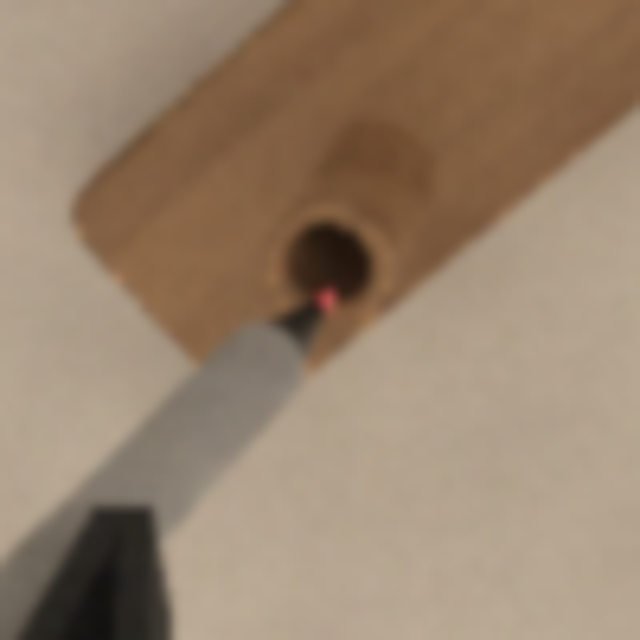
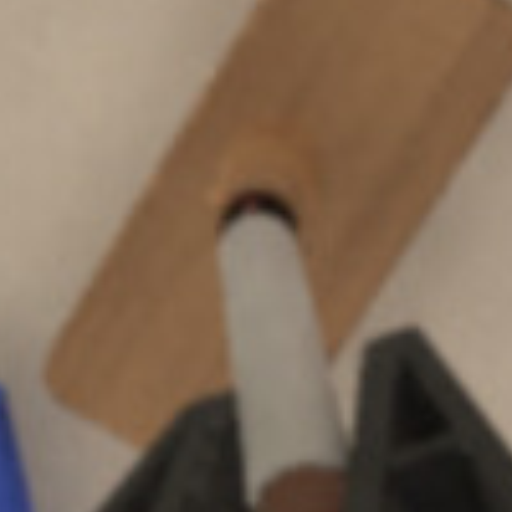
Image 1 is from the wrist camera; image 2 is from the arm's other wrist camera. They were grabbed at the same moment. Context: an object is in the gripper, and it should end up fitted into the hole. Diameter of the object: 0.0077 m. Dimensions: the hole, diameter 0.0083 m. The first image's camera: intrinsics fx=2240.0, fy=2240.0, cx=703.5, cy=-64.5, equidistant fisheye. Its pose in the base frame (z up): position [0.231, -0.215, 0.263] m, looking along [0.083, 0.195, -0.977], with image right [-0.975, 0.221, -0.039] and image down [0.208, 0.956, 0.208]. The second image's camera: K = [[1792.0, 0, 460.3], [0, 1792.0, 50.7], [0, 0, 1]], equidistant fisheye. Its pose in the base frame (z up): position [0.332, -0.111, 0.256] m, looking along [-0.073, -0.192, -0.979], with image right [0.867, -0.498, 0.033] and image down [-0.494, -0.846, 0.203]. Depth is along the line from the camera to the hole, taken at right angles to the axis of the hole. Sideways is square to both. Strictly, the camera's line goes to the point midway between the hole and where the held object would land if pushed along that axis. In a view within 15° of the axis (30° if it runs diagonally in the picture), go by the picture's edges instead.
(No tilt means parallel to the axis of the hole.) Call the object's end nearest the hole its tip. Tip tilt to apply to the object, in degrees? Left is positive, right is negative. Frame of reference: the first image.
+7°

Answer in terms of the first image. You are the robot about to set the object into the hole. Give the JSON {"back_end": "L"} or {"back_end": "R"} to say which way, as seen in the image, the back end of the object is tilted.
{"back_end": "L"}

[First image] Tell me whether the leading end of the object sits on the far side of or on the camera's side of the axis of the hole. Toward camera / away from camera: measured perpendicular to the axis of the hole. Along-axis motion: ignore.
far side

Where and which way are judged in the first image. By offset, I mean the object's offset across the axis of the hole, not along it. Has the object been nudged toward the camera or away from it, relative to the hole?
Away from it
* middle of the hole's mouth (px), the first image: (327, 266)
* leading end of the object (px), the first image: (329, 295)
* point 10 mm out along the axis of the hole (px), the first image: (305, 304)
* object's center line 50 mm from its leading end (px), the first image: (116, 520)
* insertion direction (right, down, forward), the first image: [0.04, -0.21, 0.98]
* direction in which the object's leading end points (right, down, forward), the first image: [0.17, -0.19, 0.97]
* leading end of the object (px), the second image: (249, 205)
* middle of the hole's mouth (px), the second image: (259, 229)
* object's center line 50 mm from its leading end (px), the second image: (279, 362)
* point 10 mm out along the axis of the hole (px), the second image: (251, 257)
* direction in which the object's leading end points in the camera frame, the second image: [-0.16, -0.17, 0.97]
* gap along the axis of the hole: 0.2 mm
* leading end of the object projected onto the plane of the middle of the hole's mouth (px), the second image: (249, 205)
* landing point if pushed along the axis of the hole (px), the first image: (330, 294)
